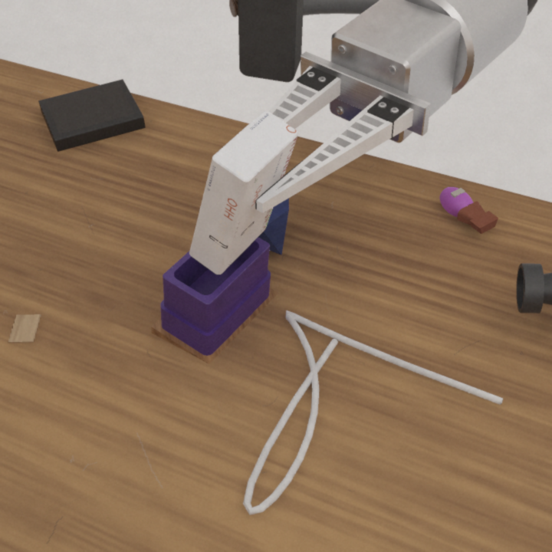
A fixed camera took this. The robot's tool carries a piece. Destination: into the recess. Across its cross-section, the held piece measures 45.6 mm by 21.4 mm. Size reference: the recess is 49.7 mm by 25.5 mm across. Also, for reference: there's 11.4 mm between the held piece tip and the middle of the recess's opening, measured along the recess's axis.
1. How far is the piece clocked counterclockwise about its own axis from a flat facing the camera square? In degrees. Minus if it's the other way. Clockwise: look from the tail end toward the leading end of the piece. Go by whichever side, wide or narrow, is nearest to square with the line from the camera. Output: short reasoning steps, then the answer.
Across its leading end, its midline runs from (213, 230) to (242, 251)
Square to the camera, that would run from (210, 235) to (245, 245)
So it's rolled about 24° clockwise
=> -24
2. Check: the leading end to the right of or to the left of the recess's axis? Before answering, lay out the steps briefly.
Leading end at (228, 240), recess at (217, 259)
Gap along the axis ≈ 11.4 mm
Pushed straight in, it lands at (227, 254)
Its miss has a component of 10.3 px right
Scale that way ≈ 1.8 px/mm
Offset = 10.3 / 1.8 = 5.7 mm
=> Right
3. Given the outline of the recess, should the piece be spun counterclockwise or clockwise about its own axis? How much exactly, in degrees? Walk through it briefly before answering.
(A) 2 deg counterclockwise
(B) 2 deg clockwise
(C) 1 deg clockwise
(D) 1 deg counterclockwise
Across its leading end, its midline runs from (213, 230) to (242, 251)
Matched to the recess, that would run from (214, 229) to (242, 251)
So it's rolled about 2° counterclockwise
=> B
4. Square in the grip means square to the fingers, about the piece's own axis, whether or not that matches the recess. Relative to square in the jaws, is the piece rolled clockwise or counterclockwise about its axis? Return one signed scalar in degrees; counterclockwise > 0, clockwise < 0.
+5
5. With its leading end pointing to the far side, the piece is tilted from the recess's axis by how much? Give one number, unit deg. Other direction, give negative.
+7
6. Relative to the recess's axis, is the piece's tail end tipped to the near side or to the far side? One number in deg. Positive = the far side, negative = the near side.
-7
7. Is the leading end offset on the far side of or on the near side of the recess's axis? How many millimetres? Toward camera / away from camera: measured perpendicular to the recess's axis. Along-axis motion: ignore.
4.2 mm to the far side
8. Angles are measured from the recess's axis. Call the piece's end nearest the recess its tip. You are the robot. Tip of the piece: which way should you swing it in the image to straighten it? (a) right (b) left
a
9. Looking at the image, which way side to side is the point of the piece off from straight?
Left
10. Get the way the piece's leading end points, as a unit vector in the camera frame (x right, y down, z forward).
[-0.22, 0.56, 0.80]
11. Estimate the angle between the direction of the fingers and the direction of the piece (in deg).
89
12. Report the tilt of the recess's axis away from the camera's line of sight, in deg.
42
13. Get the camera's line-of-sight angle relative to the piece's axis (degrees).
38
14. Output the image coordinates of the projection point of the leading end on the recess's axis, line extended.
(217, 245)
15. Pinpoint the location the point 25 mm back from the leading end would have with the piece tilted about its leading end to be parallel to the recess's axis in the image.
(229, 208)
